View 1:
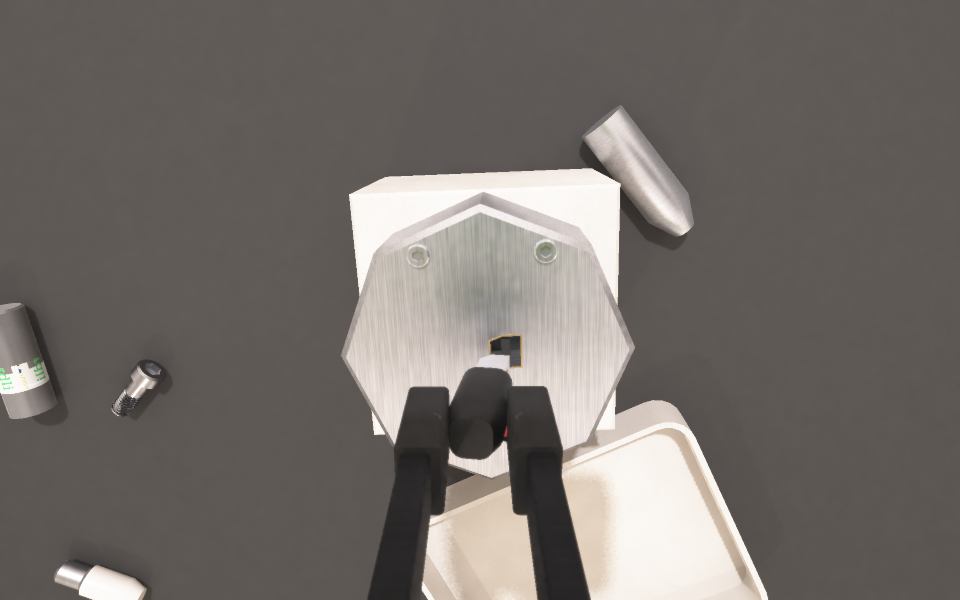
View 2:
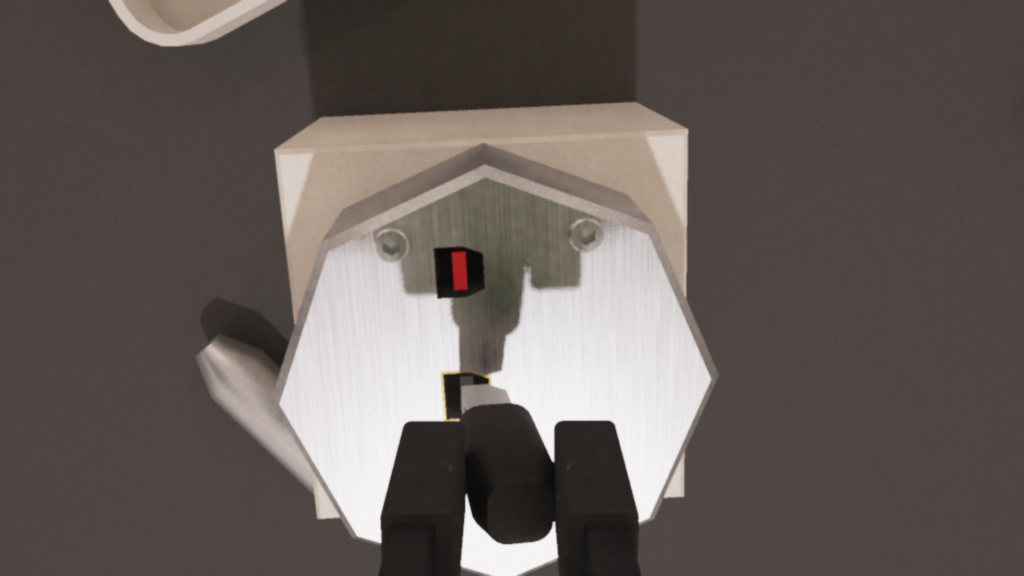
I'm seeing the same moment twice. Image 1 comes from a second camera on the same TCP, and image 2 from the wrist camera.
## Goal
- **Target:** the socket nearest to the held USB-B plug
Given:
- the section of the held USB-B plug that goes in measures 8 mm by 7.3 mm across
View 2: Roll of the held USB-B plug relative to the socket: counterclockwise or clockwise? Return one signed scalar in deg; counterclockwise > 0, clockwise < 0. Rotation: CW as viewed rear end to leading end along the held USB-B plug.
-2

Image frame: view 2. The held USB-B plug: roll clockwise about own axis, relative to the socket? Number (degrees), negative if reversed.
+2

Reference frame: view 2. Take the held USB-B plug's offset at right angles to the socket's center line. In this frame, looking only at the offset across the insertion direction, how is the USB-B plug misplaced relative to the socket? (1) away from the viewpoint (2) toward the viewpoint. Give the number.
2

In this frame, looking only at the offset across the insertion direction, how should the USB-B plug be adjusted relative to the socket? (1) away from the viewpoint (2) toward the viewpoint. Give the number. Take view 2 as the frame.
1

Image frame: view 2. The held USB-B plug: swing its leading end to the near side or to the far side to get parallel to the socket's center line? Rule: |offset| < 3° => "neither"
neither

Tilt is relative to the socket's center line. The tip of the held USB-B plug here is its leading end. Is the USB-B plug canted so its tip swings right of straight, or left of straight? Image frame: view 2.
Left

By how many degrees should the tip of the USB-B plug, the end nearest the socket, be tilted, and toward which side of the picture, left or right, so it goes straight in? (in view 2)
7° to the right

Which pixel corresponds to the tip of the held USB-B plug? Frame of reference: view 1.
(494, 369)

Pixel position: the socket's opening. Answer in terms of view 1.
(505, 351)

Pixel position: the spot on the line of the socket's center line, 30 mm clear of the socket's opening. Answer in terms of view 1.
(506, 404)

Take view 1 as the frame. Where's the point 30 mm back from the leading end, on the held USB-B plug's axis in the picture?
(474, 428)

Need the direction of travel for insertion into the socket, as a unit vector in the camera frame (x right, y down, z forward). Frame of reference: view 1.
[0.04, -0.29, 0.96]

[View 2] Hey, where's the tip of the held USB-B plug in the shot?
(483, 406)

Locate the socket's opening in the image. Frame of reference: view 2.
(467, 395)

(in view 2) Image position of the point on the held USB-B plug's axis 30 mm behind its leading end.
(515, 497)

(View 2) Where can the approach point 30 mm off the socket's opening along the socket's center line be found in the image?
(466, 480)

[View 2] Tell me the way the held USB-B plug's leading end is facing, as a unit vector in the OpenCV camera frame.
[-0.17, -0.27, 0.95]

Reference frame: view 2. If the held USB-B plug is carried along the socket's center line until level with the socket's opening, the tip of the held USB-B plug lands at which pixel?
(483, 387)

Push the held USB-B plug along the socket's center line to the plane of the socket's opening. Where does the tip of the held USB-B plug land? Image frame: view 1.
(495, 356)

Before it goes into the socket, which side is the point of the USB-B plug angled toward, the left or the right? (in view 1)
It's angled toward the right.

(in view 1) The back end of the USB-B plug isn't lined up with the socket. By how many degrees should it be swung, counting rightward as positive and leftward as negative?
+7°

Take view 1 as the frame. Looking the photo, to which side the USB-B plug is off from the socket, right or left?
Left
